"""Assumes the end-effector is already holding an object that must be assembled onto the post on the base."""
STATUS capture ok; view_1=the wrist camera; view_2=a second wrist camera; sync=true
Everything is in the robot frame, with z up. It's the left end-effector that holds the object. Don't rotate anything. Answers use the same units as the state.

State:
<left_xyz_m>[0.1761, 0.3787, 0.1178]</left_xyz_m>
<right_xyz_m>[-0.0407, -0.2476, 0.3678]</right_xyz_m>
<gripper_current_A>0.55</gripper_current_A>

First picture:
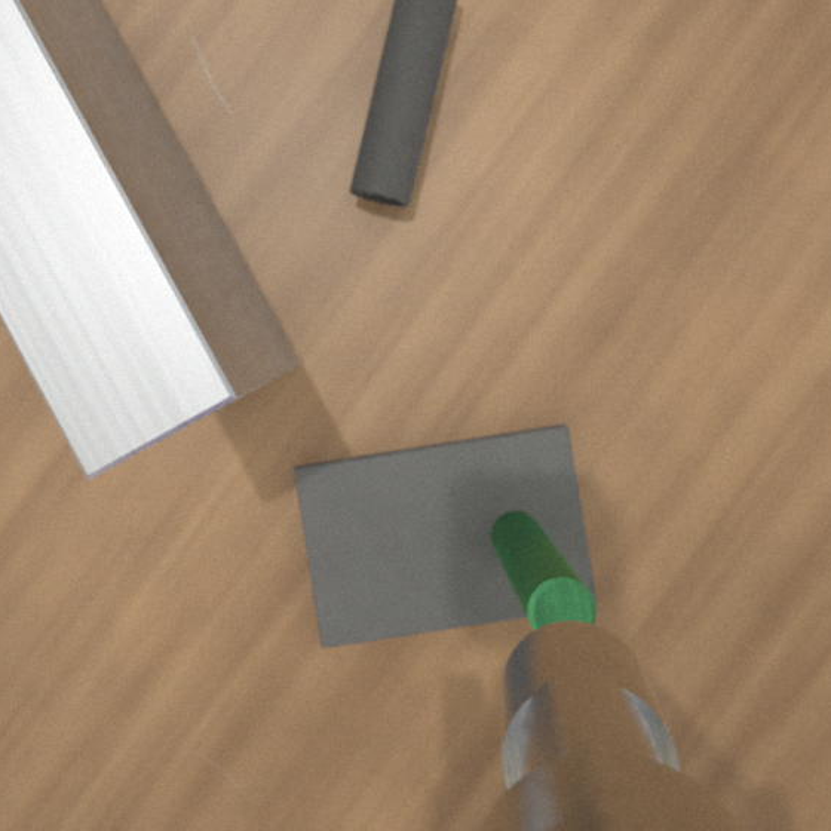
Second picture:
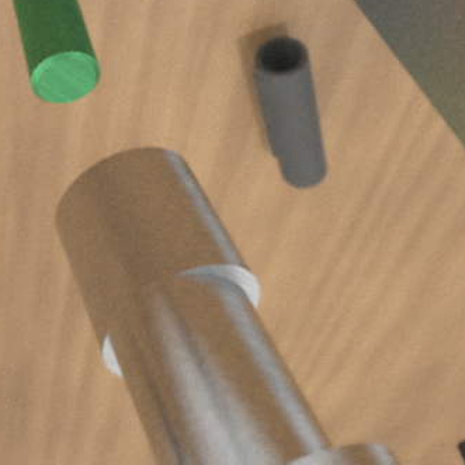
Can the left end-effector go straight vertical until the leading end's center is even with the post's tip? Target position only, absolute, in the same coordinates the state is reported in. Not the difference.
[0.1761, 0.3787, 0.0924]
